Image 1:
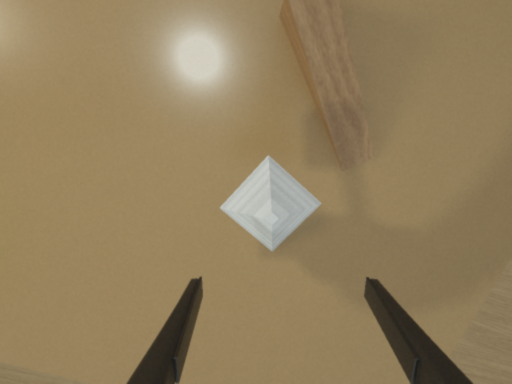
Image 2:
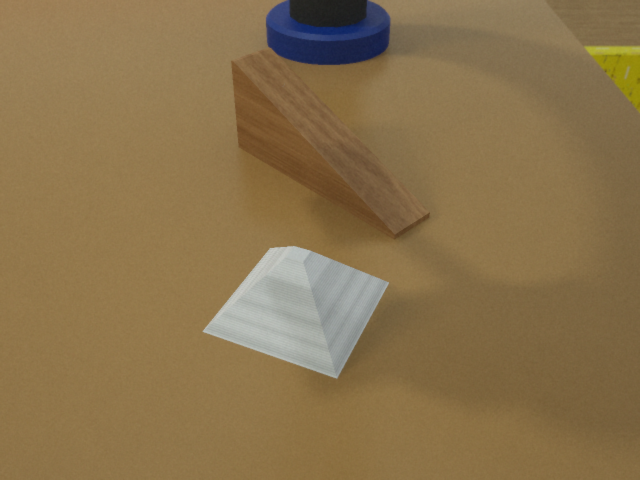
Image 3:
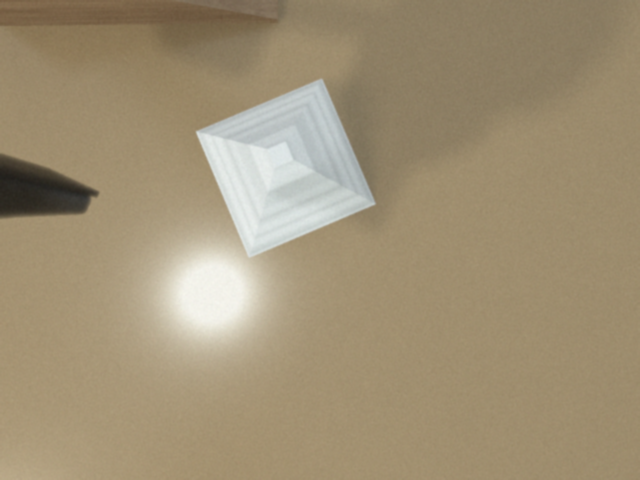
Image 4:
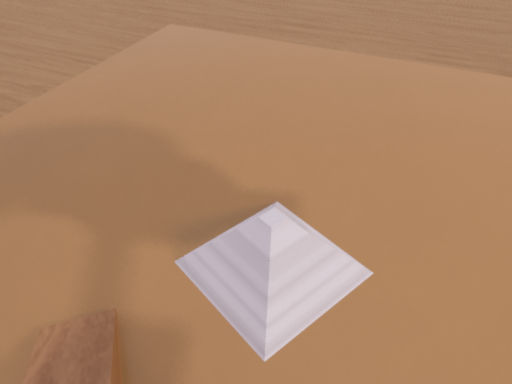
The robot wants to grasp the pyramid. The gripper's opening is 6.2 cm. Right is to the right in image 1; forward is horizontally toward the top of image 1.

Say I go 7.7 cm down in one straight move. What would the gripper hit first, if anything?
Nothing
